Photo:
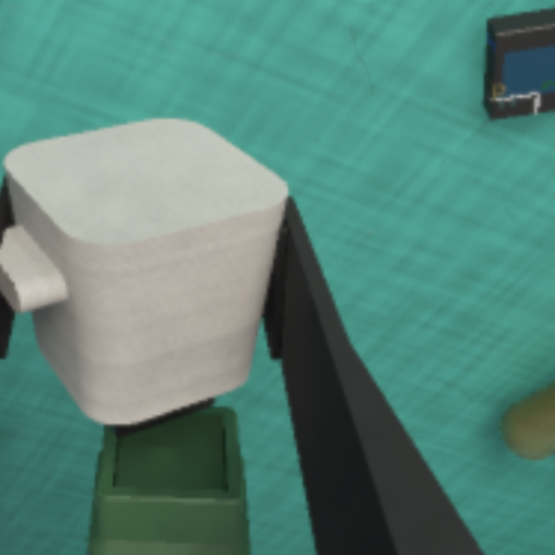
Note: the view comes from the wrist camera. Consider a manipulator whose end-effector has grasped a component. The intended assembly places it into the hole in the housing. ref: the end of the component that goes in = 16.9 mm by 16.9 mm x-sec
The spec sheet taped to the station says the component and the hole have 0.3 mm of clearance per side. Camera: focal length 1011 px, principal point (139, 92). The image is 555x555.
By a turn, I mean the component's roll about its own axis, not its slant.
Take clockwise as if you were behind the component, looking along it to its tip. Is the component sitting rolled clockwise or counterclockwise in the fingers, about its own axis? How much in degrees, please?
counterclockwise, 27.3°
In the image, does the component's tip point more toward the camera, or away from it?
away
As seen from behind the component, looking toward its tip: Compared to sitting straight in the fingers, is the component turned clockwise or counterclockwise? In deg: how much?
counterclockwise, 27.3°
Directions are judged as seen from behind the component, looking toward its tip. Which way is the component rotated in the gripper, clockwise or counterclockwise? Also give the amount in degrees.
counterclockwise, 27.3°
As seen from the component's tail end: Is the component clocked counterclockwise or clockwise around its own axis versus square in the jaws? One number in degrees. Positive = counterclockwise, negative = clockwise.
27.3
